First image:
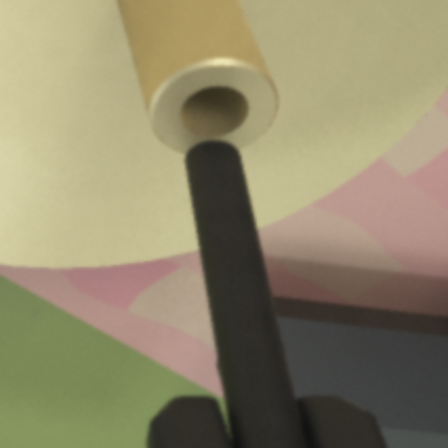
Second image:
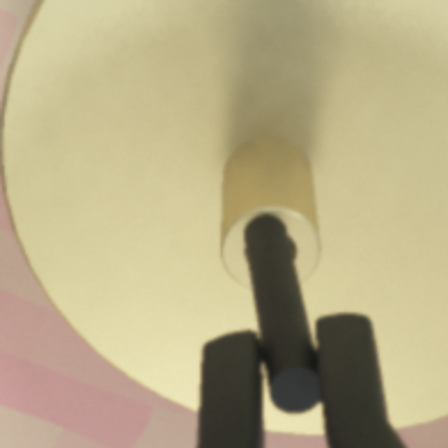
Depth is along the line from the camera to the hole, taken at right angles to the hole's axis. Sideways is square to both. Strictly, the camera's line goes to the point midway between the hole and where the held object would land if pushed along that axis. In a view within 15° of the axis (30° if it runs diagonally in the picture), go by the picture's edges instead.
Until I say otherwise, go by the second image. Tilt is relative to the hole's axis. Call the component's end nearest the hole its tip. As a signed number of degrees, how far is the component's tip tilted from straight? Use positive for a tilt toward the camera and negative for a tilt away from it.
-3°

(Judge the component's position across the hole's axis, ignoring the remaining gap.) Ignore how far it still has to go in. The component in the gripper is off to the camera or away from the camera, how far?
To the camera, 4.3 mm.

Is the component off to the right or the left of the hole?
It's off to the left.

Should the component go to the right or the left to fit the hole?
It should go to the right.

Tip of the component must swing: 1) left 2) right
2

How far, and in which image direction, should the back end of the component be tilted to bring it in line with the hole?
4° to the left

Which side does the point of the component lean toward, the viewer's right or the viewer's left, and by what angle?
The viewer's left, 4°
